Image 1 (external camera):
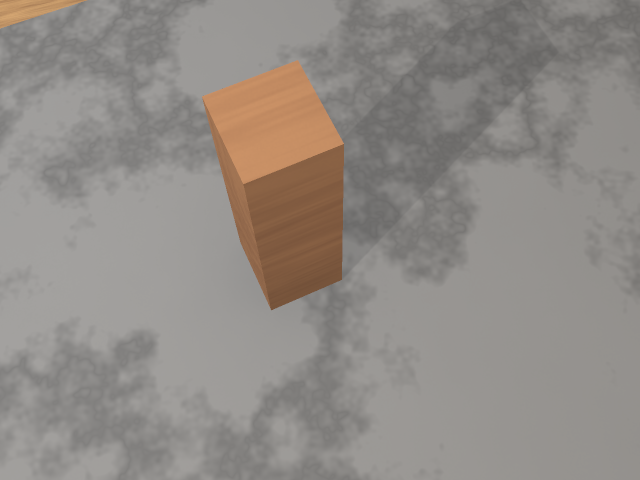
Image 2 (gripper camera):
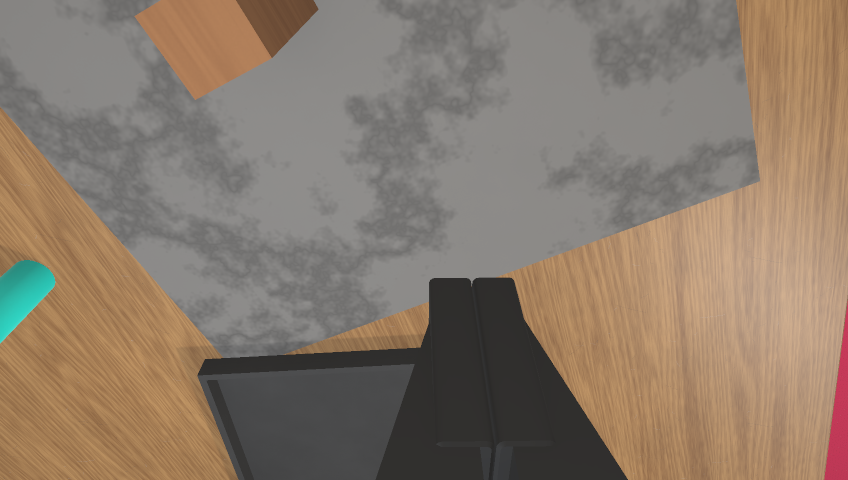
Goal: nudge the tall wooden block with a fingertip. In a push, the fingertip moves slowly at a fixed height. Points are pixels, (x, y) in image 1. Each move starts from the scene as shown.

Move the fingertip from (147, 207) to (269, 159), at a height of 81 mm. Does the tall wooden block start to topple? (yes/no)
yes

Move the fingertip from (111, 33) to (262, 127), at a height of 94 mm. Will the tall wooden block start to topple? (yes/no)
yes
